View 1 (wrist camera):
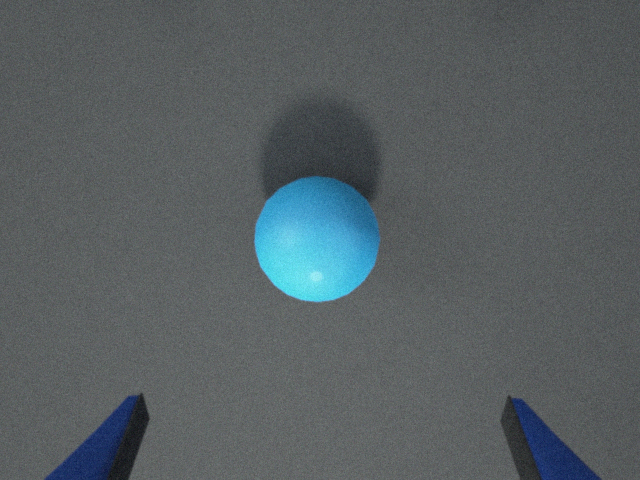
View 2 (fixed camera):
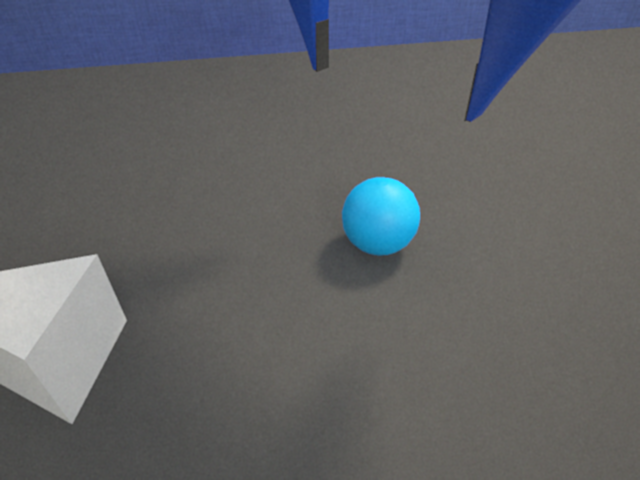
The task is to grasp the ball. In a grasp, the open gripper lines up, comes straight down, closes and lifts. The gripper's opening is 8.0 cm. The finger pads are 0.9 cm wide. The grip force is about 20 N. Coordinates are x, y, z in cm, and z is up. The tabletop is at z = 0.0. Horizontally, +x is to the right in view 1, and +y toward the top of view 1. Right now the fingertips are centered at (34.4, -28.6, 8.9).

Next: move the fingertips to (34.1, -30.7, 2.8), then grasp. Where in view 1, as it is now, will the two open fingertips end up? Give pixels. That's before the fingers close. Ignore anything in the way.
(200, 301) and (430, 302)

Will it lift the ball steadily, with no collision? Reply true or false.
false

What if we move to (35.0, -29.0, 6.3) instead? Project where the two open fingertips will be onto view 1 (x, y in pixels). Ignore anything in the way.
(199, 334) and (493, 336)

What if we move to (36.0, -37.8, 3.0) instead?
(267, 433) and (457, 435)

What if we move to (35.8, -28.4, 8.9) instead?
(208, 399) and (570, 402)
